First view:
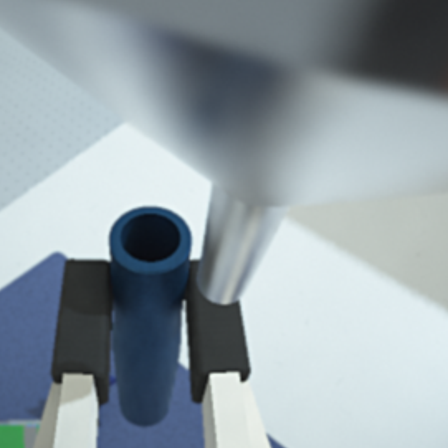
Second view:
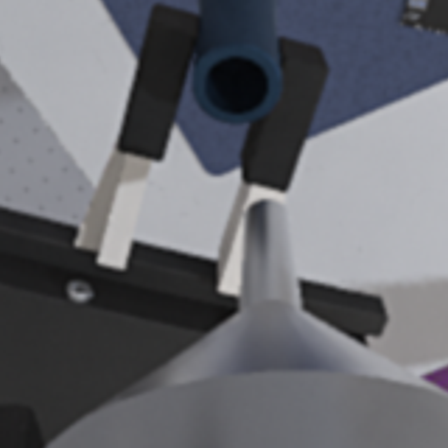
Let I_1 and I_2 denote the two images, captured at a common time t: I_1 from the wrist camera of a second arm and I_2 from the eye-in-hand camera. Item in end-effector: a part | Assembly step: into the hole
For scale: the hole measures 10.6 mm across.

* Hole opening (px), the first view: (150, 237)
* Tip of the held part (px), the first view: (223, 280)
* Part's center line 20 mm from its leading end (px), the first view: (250, 194)
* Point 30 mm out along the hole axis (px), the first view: (154, 105)
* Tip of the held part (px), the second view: (266, 216)
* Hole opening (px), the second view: (236, 85)
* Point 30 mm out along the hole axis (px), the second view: (235, 188)
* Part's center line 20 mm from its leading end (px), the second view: (269, 302)
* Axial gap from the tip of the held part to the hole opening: 12 mm
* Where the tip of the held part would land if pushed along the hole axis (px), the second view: (264, 177)
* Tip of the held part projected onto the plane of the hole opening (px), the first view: (213, 316)
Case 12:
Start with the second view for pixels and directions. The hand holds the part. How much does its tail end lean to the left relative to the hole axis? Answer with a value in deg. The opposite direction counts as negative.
0
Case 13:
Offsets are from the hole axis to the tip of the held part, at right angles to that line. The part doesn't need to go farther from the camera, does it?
No, it doesn't.
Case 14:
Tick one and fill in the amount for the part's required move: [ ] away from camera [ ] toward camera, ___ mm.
Toward camera, 18 mm
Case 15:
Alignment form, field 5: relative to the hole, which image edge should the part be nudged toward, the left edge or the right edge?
Left edge
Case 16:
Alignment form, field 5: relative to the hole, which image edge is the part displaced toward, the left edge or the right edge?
Right edge
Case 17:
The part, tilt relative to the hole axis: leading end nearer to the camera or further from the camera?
Nearer
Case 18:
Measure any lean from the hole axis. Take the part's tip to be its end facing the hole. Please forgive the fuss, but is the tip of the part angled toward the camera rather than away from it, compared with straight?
Yes
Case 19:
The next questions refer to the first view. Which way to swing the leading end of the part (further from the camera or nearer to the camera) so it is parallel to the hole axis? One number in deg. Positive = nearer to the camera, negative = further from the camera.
2
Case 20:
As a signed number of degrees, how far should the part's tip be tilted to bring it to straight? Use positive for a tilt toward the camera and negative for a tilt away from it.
+2°
